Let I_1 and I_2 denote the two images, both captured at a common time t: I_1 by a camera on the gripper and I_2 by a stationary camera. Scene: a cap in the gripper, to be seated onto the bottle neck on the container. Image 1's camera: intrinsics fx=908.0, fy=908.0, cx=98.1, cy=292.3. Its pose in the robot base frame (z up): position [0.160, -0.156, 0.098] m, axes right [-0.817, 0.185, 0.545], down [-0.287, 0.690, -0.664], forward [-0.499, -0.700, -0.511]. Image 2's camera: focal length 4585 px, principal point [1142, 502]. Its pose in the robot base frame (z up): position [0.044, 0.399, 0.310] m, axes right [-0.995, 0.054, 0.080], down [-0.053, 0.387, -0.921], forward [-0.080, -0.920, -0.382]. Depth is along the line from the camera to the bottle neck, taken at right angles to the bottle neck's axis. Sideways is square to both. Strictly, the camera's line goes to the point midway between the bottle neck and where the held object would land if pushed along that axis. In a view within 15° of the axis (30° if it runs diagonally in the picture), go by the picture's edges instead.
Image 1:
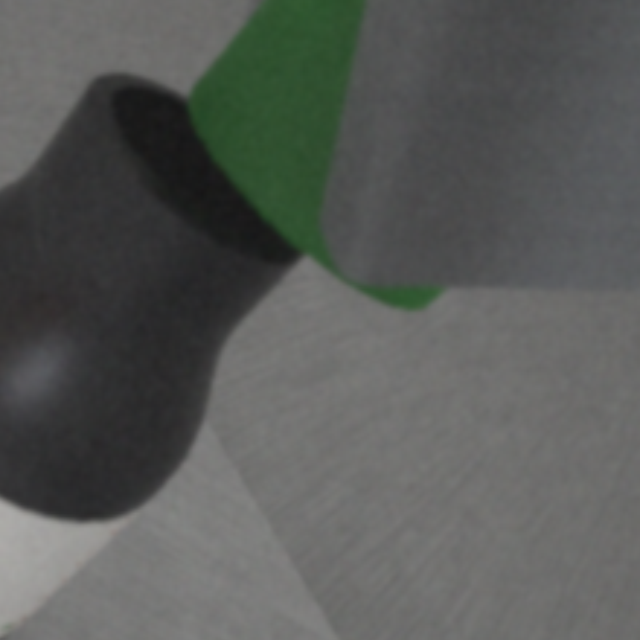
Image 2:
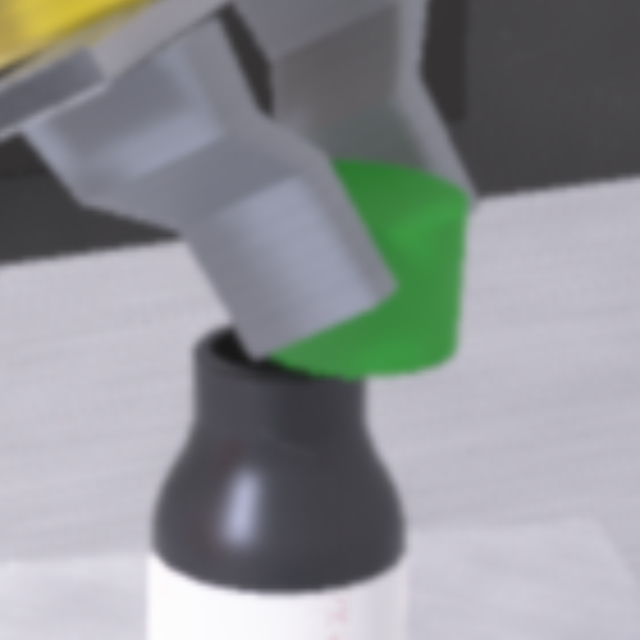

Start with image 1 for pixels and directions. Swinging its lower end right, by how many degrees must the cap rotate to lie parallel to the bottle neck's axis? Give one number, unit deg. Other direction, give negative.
2

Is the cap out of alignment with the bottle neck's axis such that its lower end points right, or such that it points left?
left

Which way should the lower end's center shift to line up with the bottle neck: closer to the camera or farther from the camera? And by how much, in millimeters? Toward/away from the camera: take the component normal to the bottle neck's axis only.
closer, 5.4 mm

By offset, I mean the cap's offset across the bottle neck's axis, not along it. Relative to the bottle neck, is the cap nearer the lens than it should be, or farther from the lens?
Farther

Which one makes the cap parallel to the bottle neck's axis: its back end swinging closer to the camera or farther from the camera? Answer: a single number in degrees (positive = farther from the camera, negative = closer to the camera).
-2

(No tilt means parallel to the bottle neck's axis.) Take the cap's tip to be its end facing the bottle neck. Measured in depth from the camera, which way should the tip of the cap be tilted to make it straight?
Away from the camera
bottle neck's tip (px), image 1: [205, 160]
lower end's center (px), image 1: [310, 193]
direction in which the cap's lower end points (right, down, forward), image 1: [-0.58, 0.66, 0.48]
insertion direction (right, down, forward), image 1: [-0.55, 0.66, 0.51]
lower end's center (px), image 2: [354, 340]
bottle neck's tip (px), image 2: [280, 347]
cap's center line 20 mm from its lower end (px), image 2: [363, 208]
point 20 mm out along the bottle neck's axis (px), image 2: [281, 215]
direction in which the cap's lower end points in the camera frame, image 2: [-0.13, 0.92, 0.37]
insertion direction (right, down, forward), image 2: [-0.08, 0.92, 0.38]
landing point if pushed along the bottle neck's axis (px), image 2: [354, 355]
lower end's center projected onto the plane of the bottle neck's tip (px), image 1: [294, 210]
